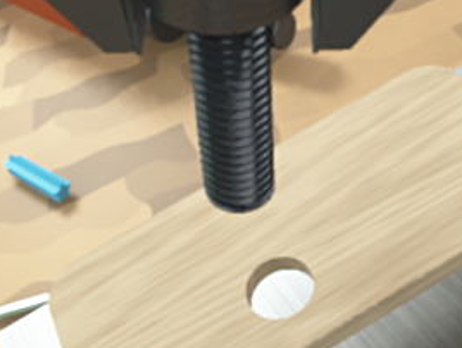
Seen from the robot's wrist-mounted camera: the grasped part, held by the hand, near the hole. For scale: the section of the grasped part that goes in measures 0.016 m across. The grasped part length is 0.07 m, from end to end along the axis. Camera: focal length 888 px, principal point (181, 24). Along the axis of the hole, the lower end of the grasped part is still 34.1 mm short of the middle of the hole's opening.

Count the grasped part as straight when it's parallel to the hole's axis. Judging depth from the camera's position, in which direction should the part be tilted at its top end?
Away from the camera's position
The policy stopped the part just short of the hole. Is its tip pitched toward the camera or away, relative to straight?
Its tip is pitched away from the camera.
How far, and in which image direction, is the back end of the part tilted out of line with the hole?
13° to the right
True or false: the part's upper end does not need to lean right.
true
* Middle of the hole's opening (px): (279, 286)
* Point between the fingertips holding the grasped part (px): (227, 19)
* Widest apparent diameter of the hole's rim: 70 px
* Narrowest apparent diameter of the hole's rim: 60 px
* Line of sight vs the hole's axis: 35 degrees
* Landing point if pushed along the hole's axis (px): (278, 273)
